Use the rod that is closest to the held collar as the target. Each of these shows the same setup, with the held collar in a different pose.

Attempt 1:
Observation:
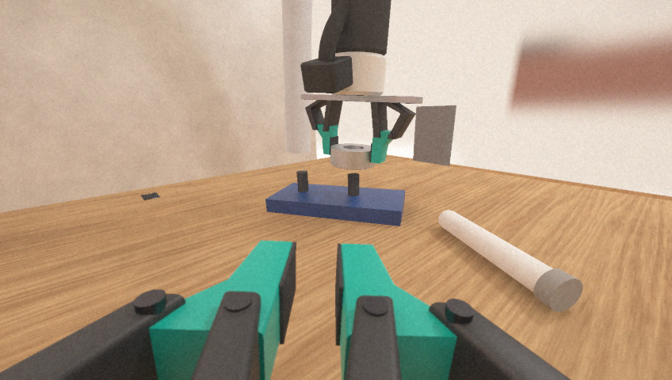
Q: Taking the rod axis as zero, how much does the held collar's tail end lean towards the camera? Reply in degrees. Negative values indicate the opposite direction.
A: 2

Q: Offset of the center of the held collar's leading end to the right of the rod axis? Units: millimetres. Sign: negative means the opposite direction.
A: -0.8

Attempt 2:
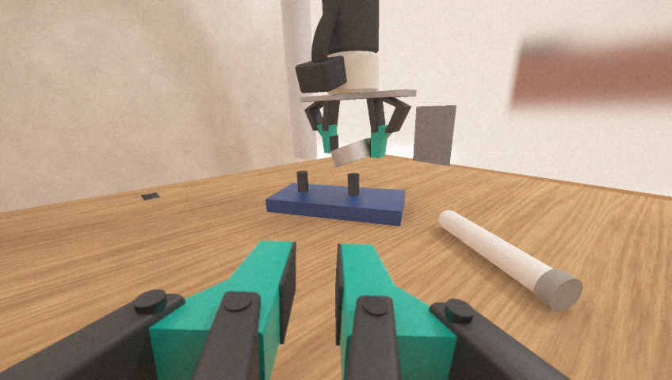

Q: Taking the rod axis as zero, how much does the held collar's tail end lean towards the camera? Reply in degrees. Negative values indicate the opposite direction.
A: -11

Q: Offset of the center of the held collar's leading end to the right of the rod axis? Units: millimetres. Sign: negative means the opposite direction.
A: 3.2

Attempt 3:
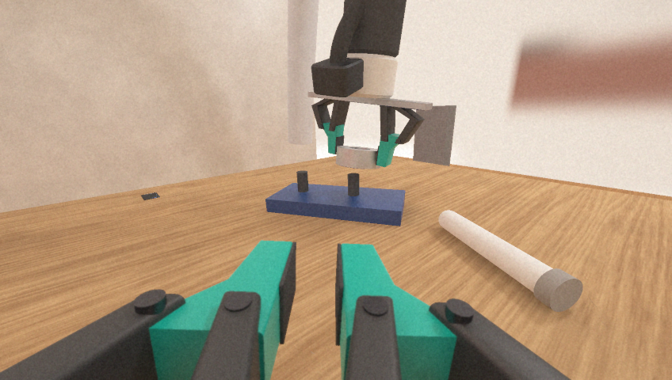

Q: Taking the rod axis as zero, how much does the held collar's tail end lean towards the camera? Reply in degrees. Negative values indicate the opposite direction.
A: -4

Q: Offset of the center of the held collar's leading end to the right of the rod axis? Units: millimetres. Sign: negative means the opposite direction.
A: 5.1

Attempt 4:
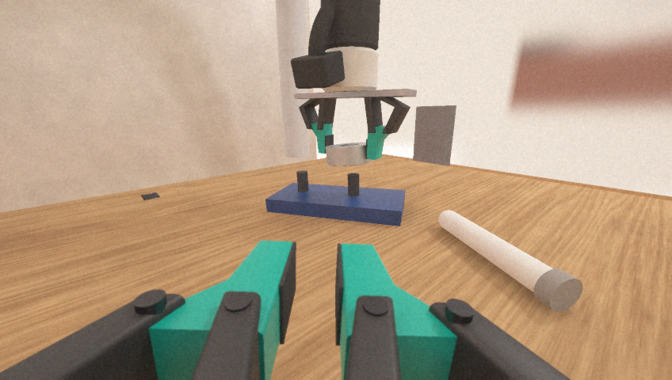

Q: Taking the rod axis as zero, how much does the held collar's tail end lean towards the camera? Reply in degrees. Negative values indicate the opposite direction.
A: -2

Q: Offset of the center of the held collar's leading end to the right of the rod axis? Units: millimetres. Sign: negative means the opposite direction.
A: -4.2

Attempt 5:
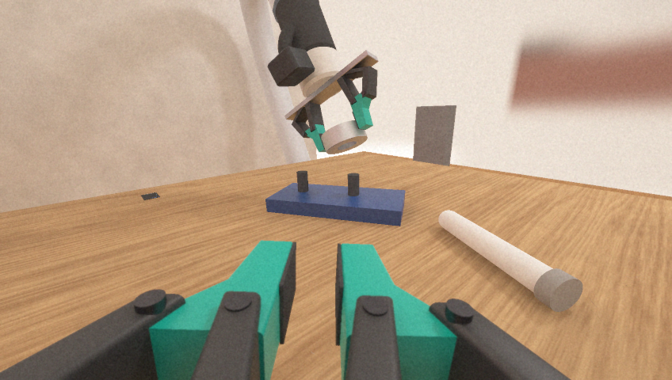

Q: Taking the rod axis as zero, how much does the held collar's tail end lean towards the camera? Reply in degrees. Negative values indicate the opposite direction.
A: -23

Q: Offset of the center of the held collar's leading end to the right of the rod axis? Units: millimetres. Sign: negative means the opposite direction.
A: -6.9

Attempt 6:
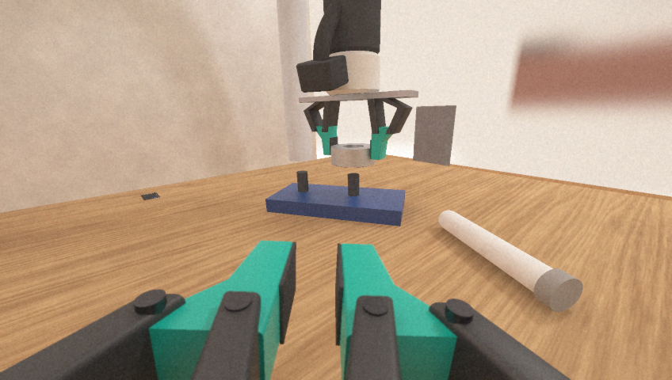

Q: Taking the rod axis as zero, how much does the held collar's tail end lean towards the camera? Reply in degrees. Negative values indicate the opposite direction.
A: 0

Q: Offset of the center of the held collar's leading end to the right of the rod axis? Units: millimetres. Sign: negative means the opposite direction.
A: 0.0

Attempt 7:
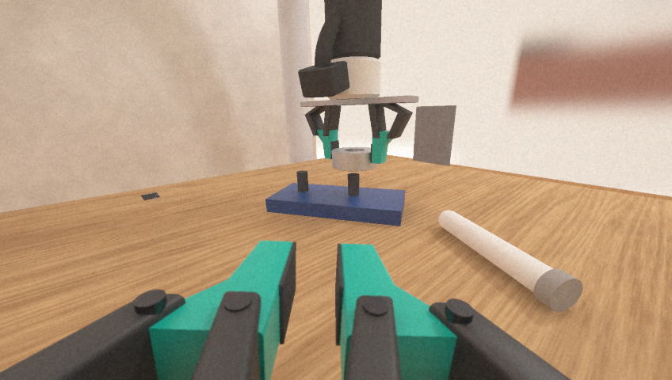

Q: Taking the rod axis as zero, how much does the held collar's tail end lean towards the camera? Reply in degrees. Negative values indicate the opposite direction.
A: 0

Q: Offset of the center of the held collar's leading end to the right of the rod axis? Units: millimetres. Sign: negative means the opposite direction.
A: 0.9

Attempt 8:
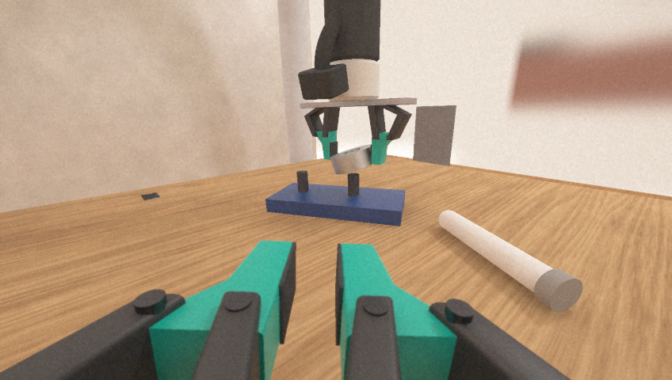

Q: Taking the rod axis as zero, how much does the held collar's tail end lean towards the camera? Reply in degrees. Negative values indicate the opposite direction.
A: -2

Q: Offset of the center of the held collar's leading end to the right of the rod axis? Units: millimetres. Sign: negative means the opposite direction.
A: 2.6
